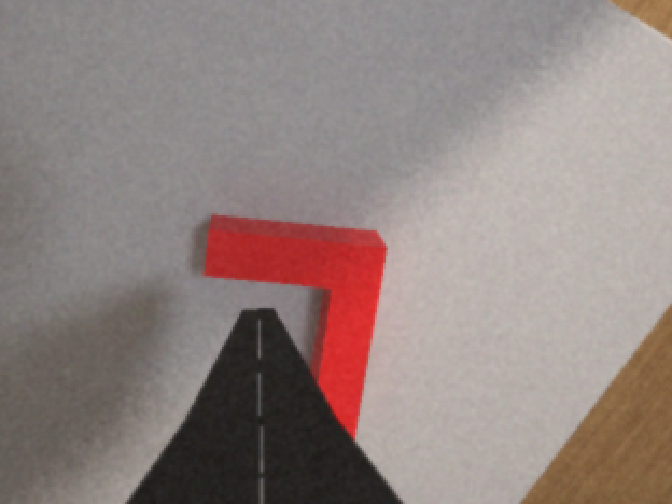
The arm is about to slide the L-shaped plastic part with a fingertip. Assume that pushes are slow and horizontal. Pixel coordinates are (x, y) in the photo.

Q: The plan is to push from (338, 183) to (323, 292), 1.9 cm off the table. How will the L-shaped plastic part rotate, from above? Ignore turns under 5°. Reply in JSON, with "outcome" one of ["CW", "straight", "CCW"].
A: {"outcome": "straight"}
